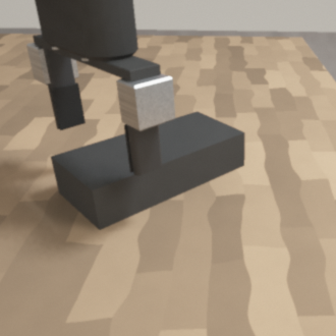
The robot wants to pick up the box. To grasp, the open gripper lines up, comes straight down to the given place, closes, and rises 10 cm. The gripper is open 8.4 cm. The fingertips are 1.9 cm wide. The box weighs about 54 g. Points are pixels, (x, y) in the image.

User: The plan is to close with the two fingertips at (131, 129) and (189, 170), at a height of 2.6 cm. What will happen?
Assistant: It's held firmly, and lifts cleanly.
